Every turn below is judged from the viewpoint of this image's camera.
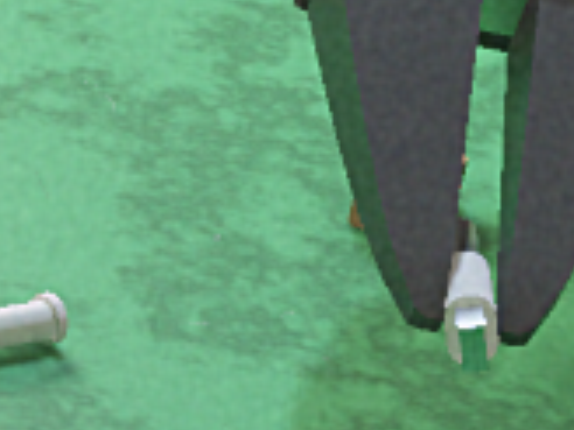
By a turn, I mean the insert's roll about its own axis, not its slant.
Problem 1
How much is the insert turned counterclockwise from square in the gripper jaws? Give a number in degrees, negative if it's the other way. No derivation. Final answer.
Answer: 18
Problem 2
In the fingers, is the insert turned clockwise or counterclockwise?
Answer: counterclockwise
